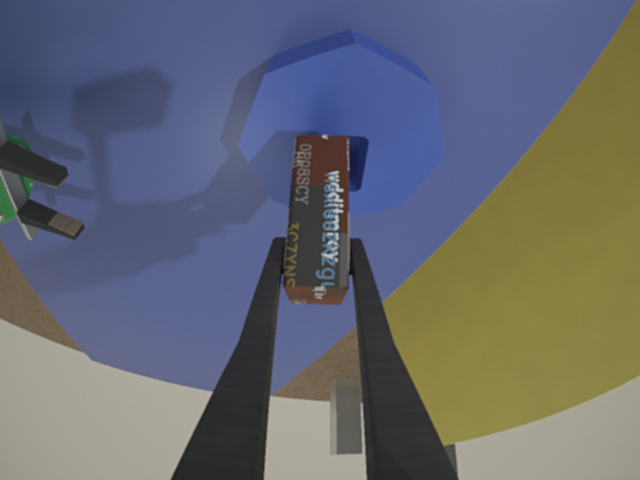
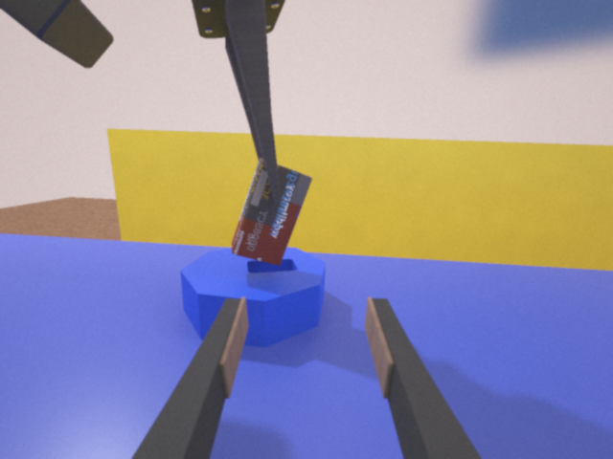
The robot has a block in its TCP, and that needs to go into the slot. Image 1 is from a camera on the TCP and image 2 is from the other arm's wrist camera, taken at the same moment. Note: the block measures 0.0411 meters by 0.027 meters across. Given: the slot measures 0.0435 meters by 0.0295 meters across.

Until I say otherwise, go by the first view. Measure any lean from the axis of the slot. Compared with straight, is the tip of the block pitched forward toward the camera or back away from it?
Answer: The tip is pitched forward toward the camera.
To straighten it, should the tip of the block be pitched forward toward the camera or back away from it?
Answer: The tip should be pitched back away from the camera.
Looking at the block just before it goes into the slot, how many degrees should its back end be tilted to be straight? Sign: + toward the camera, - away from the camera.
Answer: +19°
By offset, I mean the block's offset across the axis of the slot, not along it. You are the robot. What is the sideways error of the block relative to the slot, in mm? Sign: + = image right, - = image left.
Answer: -12 mm
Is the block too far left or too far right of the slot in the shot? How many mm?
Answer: Left, 12 mm
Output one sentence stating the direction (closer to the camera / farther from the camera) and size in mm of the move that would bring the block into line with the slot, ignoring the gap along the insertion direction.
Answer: Move it 17 mm farther from the camera.
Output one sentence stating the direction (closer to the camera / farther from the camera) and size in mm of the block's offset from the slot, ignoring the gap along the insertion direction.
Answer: The block is 17 mm closer to the camera.
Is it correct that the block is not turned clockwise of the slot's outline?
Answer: Yes
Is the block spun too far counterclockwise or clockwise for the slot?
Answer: Counterclockwise
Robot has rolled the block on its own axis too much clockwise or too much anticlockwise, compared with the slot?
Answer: anticlockwise
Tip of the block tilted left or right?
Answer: Right
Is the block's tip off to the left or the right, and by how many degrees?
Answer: The right, 3°
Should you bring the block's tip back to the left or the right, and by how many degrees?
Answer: The left, 3°
